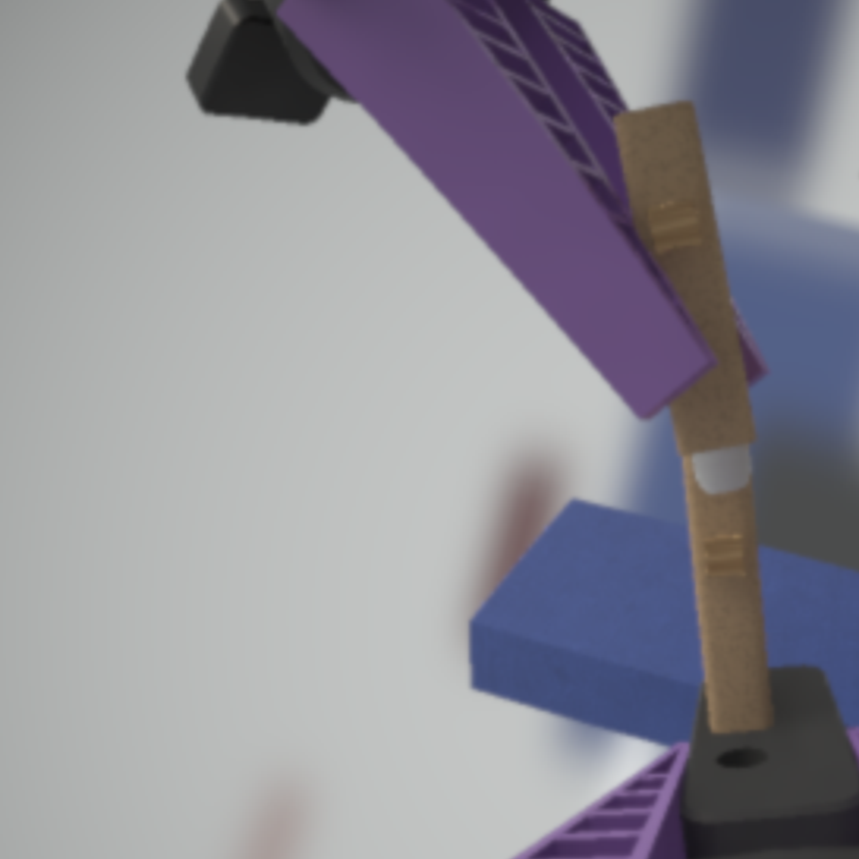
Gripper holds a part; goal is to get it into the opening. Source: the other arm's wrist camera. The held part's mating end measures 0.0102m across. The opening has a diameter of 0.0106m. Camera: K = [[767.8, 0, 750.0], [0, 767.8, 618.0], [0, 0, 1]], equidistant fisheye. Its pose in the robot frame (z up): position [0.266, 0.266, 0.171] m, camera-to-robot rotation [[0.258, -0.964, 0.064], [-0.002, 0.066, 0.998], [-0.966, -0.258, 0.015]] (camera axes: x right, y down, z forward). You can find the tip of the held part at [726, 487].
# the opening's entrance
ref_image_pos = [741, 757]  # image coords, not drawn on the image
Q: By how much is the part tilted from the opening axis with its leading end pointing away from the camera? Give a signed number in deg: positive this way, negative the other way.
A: 8

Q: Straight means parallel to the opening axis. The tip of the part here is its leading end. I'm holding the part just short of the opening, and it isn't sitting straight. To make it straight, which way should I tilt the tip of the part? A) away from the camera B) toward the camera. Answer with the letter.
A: B

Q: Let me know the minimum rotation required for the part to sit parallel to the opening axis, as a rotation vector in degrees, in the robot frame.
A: [-1, 5, 8]

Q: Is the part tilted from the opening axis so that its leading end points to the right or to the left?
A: Right

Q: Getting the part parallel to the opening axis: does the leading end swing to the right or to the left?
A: Left

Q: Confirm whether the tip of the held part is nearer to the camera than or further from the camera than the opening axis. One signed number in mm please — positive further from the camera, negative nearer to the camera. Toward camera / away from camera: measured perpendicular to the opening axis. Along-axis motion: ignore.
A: -2.1

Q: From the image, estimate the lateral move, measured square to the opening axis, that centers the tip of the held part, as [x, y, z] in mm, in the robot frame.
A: [-0.2, 2.0, 2.1]

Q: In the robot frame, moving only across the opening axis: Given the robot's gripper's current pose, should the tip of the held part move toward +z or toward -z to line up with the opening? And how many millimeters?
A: 2.1 mm +z

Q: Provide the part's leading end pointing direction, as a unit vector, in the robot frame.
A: [-0.82, 0.40, -0.40]

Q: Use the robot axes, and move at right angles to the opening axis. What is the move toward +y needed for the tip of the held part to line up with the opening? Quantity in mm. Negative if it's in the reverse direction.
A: 2.0

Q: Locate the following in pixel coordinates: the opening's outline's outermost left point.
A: [715, 760]

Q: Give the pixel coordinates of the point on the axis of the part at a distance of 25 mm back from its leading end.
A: [700, 353]

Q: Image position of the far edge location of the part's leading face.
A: [725, 484]

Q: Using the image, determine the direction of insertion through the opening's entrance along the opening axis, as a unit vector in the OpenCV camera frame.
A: [0.09, 0.97, 0.21]

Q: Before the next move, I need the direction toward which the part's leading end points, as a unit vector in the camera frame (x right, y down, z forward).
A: [0.18, 0.92, 0.35]

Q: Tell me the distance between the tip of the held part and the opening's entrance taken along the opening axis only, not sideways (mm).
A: 53.5

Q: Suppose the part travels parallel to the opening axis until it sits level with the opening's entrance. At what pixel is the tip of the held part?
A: [752, 760]

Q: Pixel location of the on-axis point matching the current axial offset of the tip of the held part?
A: [715, 488]
